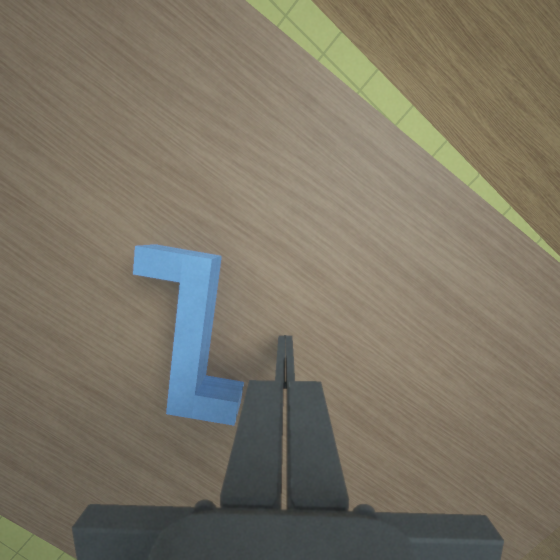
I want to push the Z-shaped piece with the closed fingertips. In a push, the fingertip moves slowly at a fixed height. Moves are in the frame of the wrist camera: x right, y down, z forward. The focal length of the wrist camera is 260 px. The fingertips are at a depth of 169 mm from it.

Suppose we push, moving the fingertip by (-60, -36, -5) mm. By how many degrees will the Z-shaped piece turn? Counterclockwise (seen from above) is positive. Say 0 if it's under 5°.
17
